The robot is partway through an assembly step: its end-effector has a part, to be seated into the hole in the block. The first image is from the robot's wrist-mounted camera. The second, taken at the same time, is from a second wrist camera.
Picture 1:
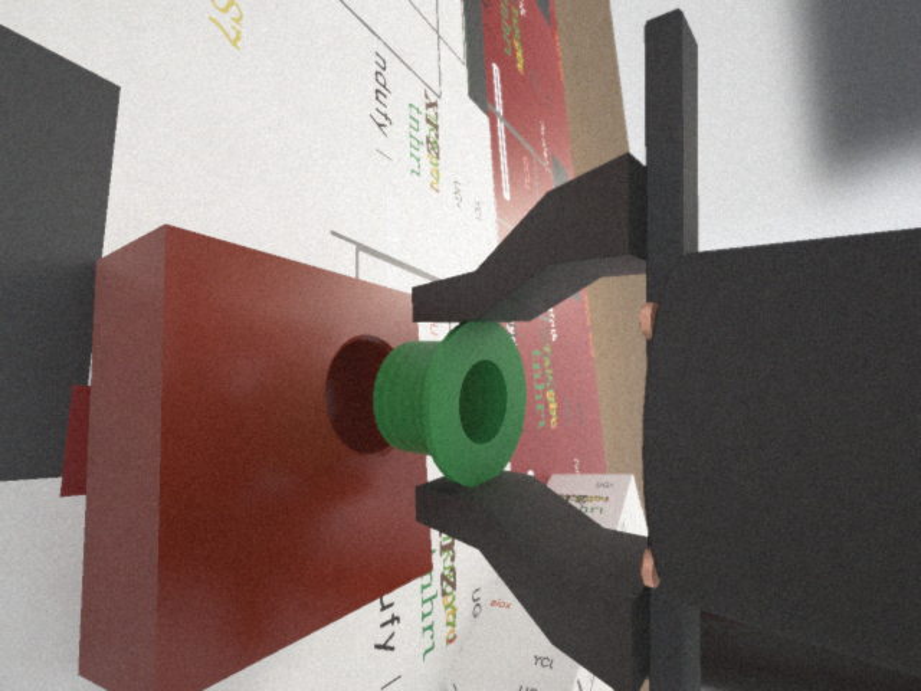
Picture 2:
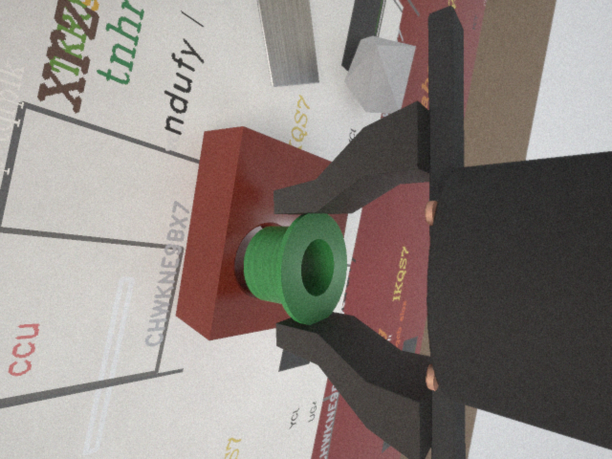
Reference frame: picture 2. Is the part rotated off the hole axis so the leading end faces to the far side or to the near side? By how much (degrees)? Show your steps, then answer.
Leading end at (271, 263)
20 mm back along its center line: (313, 267)
If it were straight, that would be at (309, 275)
The difference has a component of 1.8 px to the far side
At about 1.86 px/mm, that's 1.8 / 1.86 = 1.0 mm
Its tail end leans asin(1.0 / 20) = 3° that way, so its leading end points to the near side
Final answer: 3° to the near side

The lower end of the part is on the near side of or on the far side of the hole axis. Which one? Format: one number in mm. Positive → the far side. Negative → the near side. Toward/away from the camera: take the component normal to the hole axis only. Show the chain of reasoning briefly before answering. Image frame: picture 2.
Picture 2: leading end at (271, 263), hole at (266, 260)
Picture 1: leading end at (414, 395), hole at (372, 395)
Let g be the gap along the axis, d the offset away from picture 2's camera, and s the offset downward in picture 2
s ≈ 0.4 mm
In picture 2 it looks 2.3 mm out along the axis: 0.67 g + 0.74 d = 2.3
In picture 1 it looks 10.6 mm out along the axis: 0.73 g - 0.65 d + 0.2 s = 10.6
Solving: g = 9.5 mm, d = -5.5 mm
Final answer: -5.5

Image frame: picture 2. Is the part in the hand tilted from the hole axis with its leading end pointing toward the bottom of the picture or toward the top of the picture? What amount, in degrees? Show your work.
Leading end at (271, 263)
20 mm back along its center line: (313, 267)
If it were straight, that would be at (309, 275)
The difference has a component of 9.6 px toward the top of the picture
At about 2.92 px/mm, that's 9.6 / 2.92 = 3.3 mm
Its tail end leans asin(3.3 / 20) = 9° that way, so its leading end points toward the bottom of the picture
Final answer: 9° down

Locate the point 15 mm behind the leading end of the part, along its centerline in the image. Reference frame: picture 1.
(460, 399)

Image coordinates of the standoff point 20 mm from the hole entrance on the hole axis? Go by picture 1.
(435, 388)

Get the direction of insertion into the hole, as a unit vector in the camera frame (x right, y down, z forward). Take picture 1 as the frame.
[-0.84, 0.14, 0.53]

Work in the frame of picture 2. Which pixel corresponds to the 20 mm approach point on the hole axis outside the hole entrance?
(300, 271)

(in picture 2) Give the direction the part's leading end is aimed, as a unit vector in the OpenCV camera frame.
[-0.79, 0.00, 0.61]

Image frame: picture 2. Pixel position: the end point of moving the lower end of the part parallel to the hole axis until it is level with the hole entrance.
(256, 258)

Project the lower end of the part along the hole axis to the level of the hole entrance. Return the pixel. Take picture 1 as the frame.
(386, 398)
